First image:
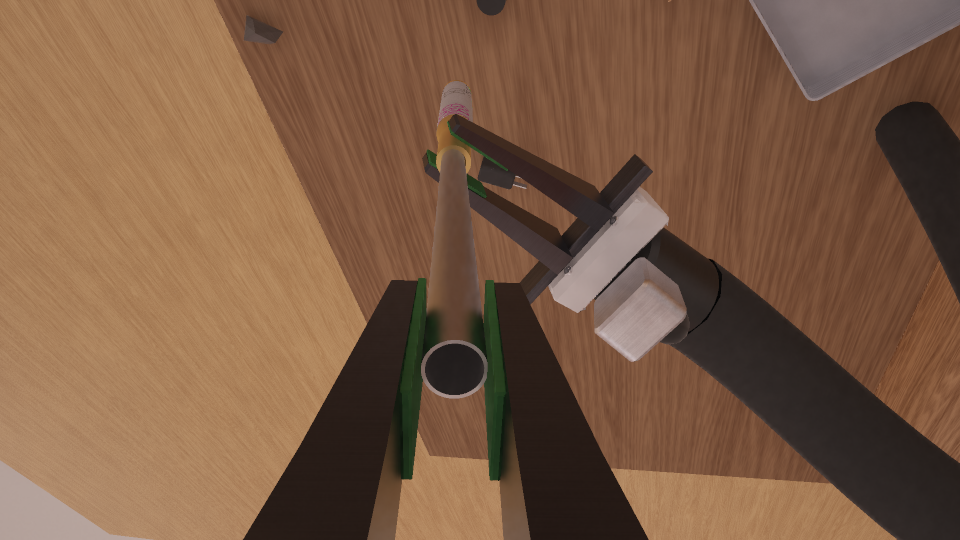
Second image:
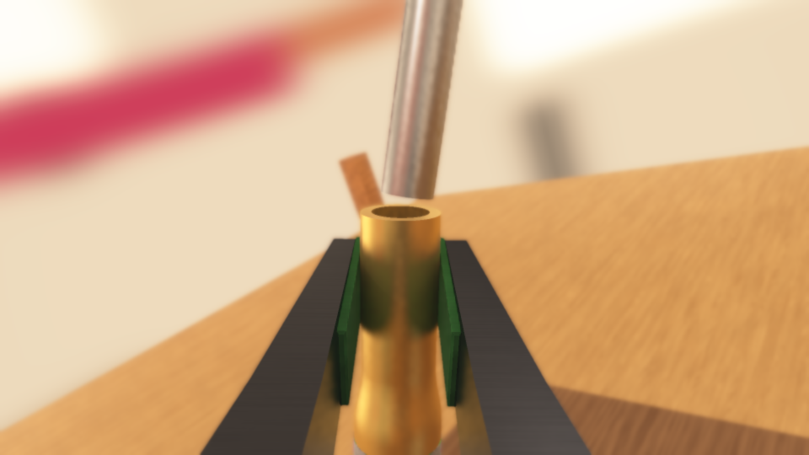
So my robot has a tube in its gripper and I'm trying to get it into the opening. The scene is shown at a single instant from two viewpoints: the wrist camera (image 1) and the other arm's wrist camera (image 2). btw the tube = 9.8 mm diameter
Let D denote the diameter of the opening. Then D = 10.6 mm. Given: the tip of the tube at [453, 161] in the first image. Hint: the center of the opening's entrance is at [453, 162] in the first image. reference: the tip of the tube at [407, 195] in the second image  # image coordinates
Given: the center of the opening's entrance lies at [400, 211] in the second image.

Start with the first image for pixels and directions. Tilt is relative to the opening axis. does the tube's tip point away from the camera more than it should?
yes
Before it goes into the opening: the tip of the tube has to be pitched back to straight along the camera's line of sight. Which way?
Toward the lens
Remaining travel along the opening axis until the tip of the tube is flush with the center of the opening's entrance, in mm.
2.9 mm
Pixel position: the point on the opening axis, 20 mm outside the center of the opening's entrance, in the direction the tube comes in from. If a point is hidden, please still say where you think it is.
[452, 178]
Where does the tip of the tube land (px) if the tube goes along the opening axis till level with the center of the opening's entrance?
[453, 158]
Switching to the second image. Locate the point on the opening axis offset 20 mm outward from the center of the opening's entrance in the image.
[402, 97]
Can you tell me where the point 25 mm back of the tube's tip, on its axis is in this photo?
[427, 52]
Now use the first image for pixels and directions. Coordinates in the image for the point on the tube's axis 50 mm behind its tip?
[453, 187]
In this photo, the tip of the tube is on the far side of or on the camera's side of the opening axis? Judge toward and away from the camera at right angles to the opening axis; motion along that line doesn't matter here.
Camera's side
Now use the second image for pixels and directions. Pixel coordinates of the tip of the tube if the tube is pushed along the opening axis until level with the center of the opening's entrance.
[406, 210]
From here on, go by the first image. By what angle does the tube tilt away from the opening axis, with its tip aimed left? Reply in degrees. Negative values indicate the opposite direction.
1
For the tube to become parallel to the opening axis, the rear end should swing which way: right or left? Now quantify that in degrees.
Left, 1°
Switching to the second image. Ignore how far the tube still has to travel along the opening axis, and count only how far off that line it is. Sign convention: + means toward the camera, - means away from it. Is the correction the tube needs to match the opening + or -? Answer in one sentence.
The correction is +.
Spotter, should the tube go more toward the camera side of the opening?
Yes
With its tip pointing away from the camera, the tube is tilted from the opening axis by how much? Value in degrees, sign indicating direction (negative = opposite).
-4
